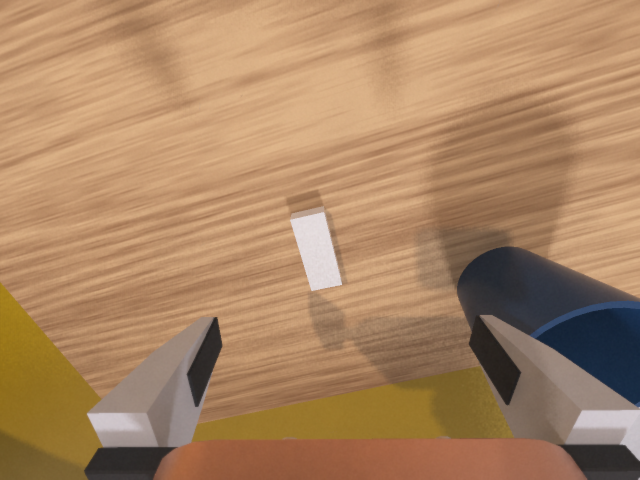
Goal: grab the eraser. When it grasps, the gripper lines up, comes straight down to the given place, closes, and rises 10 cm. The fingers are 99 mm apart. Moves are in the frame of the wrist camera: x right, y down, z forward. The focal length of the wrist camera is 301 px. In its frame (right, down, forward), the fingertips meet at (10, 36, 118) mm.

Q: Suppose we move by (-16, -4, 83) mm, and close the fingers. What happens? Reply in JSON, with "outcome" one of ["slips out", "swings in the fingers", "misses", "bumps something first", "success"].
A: {"outcome": "success"}

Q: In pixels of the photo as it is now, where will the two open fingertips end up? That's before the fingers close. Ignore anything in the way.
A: (237, 287) and (384, 286)

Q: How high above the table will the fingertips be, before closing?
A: 8 mm

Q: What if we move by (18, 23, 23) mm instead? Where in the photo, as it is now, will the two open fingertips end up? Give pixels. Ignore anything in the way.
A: (273, 365) and (484, 364)

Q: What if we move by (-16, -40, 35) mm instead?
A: (212, 232) and (406, 231)

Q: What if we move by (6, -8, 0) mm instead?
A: (236, 311) and (487, 309)

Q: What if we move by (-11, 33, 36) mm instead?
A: (221, 375) and (414, 374)

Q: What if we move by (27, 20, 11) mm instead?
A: (290, 370) and (520, 368)

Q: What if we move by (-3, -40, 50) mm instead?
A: (245, 232) and (421, 231)

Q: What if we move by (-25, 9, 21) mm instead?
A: (182, 337) and (395, 335)

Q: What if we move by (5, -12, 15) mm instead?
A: (243, 294) and (465, 293)
